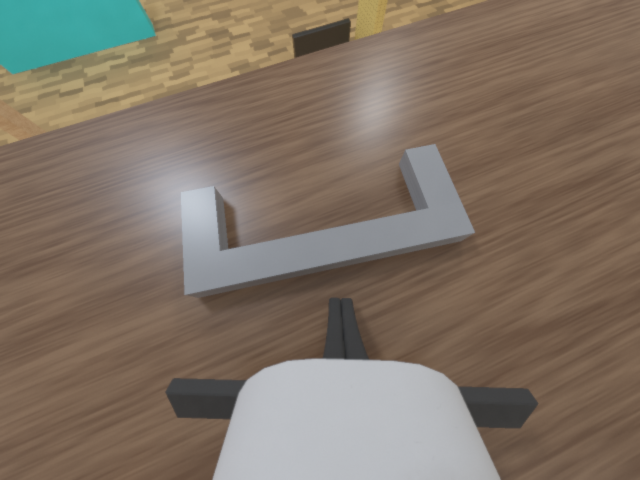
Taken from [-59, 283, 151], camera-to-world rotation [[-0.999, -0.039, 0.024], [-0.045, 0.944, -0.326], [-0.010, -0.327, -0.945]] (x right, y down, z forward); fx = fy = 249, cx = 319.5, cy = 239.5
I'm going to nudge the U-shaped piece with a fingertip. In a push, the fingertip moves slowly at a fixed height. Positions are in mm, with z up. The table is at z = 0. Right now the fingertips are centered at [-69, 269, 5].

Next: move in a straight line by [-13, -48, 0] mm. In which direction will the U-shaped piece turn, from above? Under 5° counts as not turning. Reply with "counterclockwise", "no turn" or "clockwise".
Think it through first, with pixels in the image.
The push goes from [340, 301] to [362, 225].
In the image, it goes mostly up.
The center of mass is at [326, 232].
The push's line passes right of the center of mass.
Pushing up, right of the center of mass, turns it counterclockwise.
Answer: counterclockwise

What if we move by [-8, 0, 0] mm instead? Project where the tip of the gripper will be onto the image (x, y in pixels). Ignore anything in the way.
[355, 302]

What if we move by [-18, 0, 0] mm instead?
[371, 303]

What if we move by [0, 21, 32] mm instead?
[344, 345]

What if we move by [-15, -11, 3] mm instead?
[366, 283]
